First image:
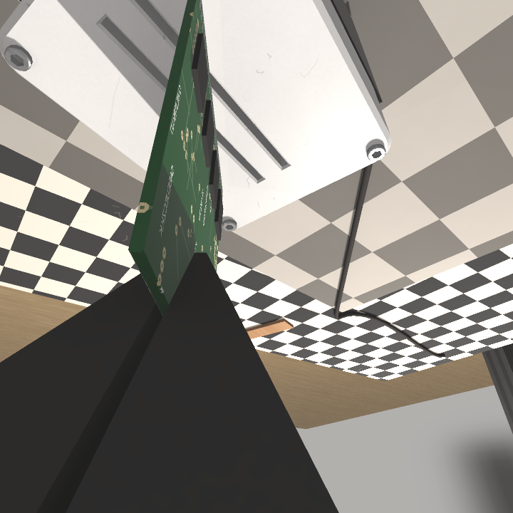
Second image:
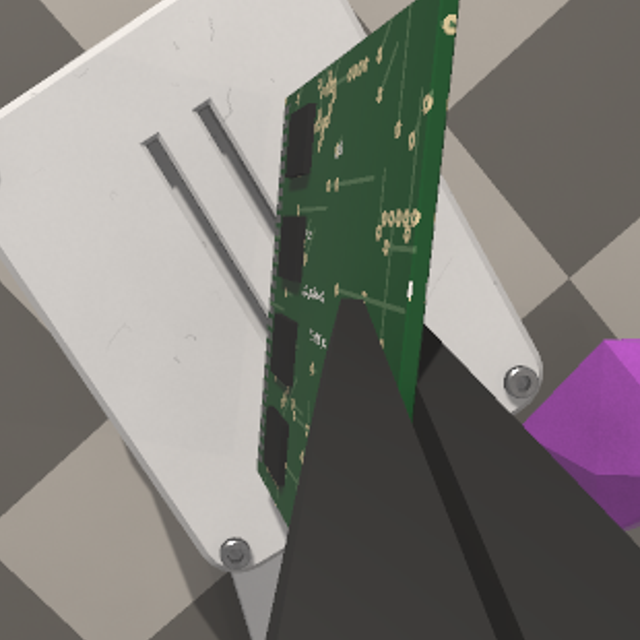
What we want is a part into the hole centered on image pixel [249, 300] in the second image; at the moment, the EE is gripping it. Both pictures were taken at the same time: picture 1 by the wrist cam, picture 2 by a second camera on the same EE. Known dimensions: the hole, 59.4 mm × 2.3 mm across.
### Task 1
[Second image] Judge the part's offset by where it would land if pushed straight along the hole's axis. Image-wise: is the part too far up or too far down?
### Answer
Too far up
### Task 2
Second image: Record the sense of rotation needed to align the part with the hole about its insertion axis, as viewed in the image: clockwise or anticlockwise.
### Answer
anticlockwise
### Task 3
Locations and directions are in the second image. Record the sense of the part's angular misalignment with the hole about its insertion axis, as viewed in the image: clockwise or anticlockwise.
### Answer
clockwise
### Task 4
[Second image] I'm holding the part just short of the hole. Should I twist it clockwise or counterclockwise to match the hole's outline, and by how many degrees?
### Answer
Counterclockwise, 36 degrees.
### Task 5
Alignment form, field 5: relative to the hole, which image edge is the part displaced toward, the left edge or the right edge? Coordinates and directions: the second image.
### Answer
Right edge
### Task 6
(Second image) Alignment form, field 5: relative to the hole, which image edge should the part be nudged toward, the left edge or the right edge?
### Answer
Left edge
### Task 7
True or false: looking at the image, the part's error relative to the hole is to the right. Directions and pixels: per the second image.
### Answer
True
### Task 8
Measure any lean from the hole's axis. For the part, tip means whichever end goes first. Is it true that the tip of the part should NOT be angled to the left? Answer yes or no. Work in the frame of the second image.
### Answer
yes
